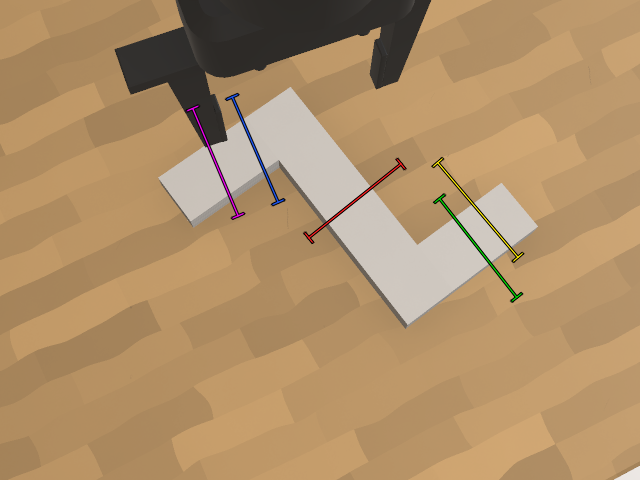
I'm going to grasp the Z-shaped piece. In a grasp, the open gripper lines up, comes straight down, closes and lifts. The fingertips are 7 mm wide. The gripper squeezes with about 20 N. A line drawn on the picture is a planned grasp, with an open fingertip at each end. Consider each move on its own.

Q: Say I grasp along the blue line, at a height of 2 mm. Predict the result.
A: It's held firmly, and lifts cleanly.

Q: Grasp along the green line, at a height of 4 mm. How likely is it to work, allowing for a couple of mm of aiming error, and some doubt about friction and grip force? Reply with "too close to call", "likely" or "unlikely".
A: likely
